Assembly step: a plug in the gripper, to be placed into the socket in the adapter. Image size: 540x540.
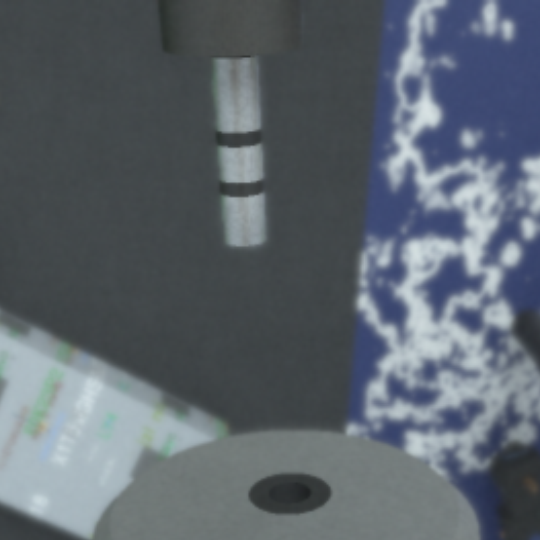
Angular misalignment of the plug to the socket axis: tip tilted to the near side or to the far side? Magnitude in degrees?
0.0°

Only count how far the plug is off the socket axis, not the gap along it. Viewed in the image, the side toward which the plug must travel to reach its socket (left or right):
Right

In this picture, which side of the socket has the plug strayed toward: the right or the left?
It has strayed toward the left.
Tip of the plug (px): (245, 246)
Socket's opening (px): (289, 493)
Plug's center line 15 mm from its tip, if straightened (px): (232, 30)
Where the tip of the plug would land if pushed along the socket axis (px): (260, 497)
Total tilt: 0.0°
